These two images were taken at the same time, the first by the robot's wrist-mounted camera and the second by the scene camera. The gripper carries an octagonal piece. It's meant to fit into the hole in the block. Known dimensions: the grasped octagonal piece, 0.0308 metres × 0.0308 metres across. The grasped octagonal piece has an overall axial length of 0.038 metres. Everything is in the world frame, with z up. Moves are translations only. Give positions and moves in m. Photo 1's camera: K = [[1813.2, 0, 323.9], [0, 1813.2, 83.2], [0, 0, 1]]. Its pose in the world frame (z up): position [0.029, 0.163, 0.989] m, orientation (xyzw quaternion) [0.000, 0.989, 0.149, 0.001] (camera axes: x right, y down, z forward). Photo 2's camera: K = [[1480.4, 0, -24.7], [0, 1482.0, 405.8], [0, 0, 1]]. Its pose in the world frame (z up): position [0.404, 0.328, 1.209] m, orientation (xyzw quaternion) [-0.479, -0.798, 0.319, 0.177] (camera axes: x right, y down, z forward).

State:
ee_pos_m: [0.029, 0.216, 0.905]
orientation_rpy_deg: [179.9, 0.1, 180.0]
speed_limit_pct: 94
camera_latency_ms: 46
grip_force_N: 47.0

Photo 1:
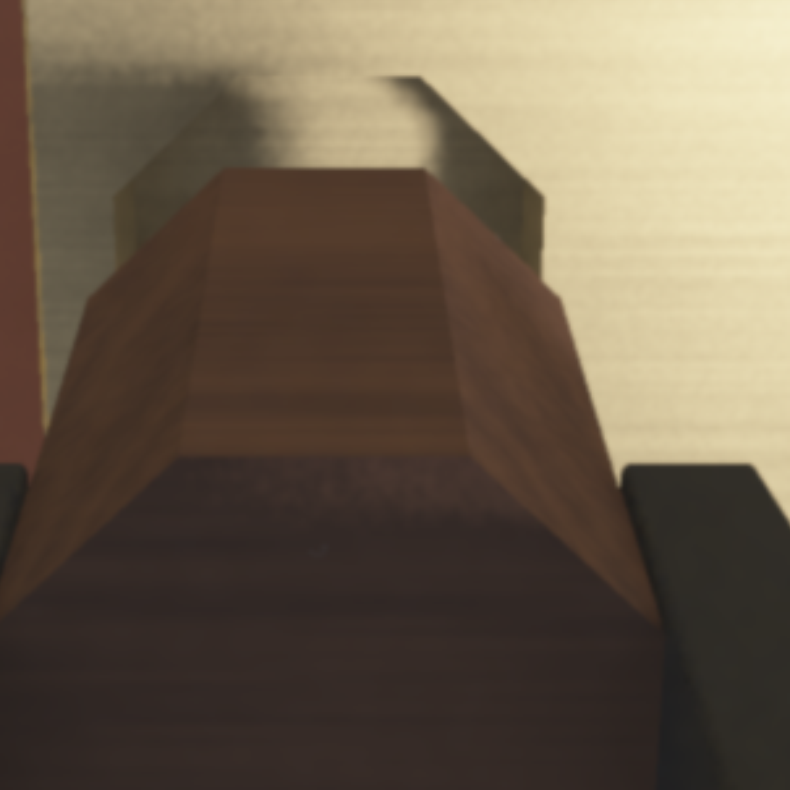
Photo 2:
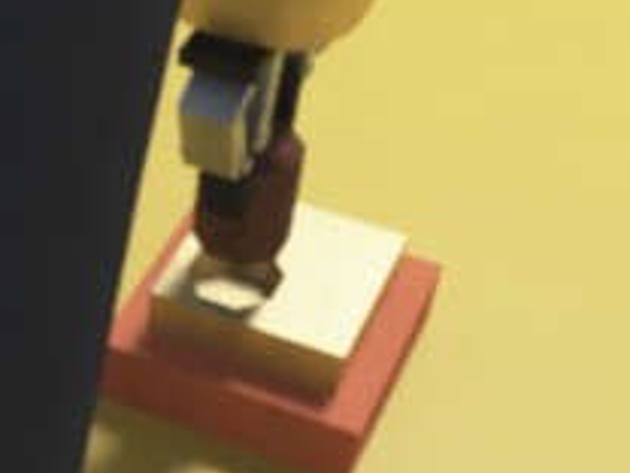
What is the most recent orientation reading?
[179.9, 0.1, 180.0]
